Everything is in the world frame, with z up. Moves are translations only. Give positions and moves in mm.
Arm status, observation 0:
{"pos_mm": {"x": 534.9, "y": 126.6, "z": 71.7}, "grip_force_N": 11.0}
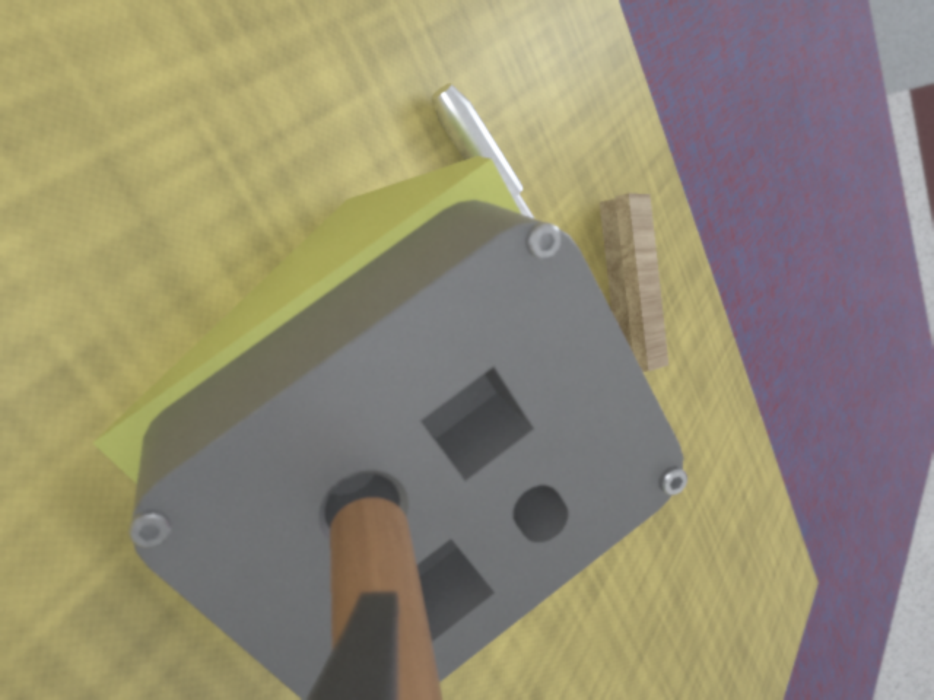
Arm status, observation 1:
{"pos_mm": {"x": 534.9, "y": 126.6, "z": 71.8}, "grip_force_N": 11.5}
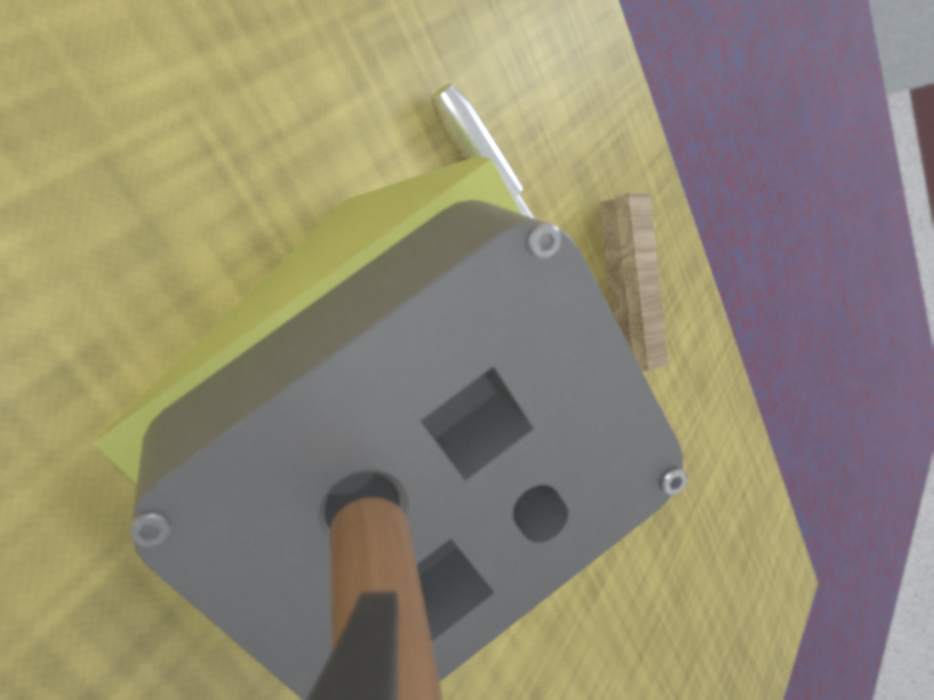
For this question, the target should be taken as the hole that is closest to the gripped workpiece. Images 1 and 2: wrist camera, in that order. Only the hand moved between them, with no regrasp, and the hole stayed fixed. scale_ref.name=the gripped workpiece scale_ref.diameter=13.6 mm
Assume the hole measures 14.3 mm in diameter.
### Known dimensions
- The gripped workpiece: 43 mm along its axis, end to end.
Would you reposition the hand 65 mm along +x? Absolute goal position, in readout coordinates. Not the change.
{"x": 599.9, "y": 126.6, "z": 71.8}

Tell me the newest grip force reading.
11.5 N

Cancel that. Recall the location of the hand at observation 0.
{"x": 534.9, "y": 126.6, "z": 71.7}
